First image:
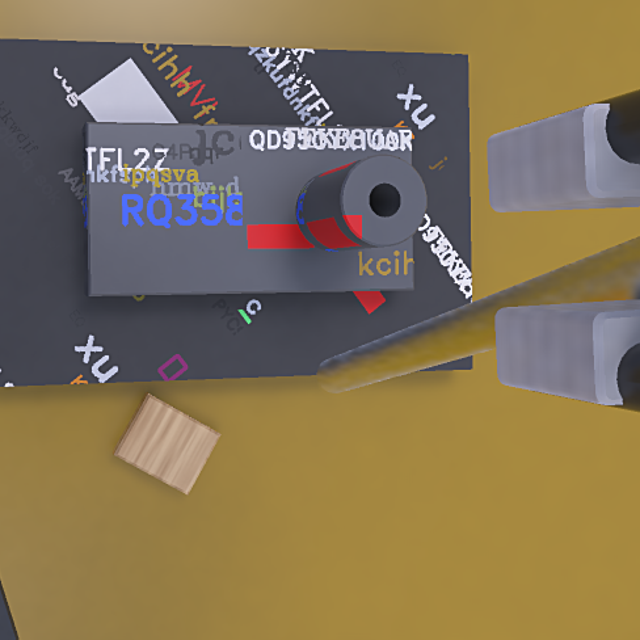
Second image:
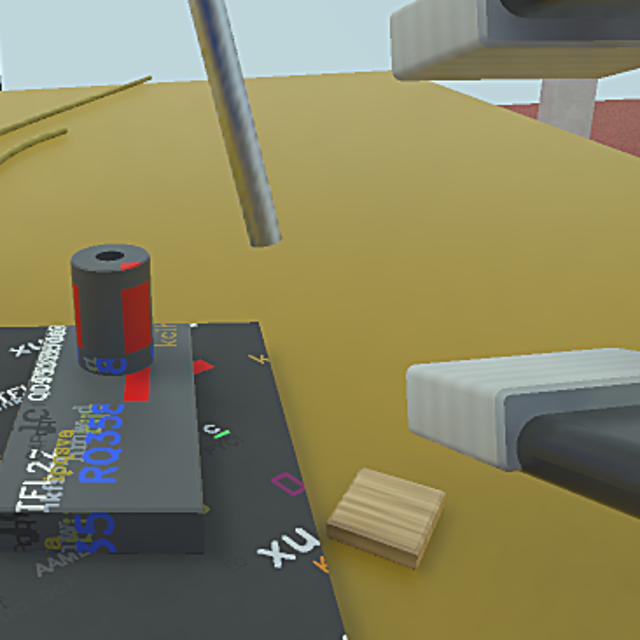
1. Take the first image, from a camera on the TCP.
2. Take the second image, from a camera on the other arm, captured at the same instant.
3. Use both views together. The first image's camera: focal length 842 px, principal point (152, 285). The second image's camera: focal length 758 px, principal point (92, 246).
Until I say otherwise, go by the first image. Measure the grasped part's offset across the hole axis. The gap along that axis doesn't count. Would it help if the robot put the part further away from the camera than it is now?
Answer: Yes
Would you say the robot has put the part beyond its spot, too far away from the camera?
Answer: No
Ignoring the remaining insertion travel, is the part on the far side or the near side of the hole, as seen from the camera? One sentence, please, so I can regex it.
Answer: It is on the near side.
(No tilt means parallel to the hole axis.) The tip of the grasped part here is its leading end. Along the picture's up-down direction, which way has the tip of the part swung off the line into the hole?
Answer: Downward
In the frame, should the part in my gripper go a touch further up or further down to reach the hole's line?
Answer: up
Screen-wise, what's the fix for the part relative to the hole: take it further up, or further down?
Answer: Take it further up on the screen.
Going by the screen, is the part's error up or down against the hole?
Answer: The error is down on the screen.
